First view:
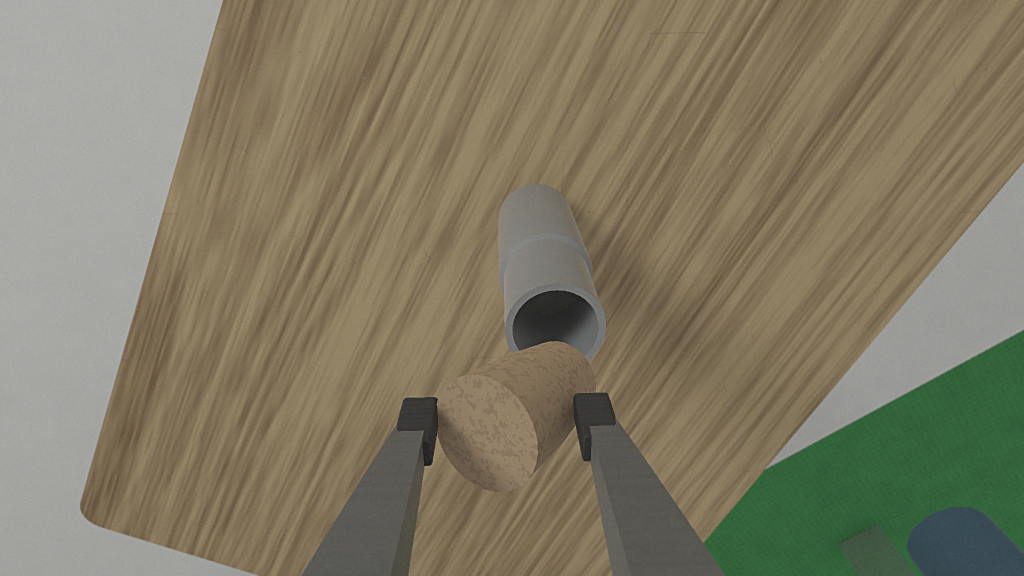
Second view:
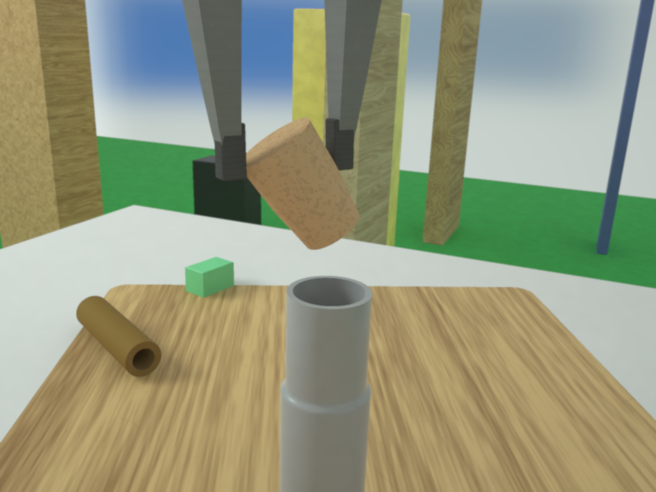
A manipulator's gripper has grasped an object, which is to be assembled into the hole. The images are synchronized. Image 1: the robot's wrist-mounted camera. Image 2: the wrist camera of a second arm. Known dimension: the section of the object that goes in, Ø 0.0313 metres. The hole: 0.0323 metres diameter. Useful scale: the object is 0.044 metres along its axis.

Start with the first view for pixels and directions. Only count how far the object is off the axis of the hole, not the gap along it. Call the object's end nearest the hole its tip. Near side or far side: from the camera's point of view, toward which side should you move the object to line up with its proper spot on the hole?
Near side

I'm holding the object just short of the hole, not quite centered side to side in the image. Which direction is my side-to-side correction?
Rightward.

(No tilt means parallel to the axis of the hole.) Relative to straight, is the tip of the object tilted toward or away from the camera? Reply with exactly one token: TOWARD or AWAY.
AWAY

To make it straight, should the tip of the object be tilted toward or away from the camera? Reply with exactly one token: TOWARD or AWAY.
TOWARD

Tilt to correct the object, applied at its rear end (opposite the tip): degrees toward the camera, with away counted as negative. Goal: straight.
-17°

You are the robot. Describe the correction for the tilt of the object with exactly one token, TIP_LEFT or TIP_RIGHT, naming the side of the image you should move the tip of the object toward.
TIP_LEFT
